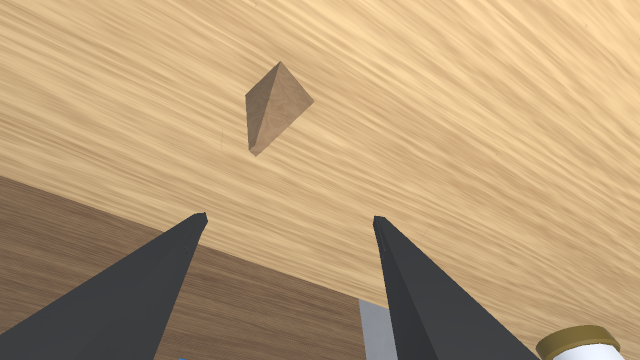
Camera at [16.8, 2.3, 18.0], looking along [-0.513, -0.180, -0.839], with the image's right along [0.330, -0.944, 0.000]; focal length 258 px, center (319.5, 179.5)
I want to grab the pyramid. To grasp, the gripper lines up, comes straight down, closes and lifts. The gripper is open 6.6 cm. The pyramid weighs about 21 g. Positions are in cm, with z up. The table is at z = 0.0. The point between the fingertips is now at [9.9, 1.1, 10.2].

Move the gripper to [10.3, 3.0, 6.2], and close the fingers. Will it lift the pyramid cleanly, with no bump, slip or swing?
No.

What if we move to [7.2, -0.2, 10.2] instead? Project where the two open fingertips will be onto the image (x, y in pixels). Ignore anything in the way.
[230, 267] and [373, 269]

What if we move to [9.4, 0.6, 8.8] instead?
[228, 206] and [372, 209]
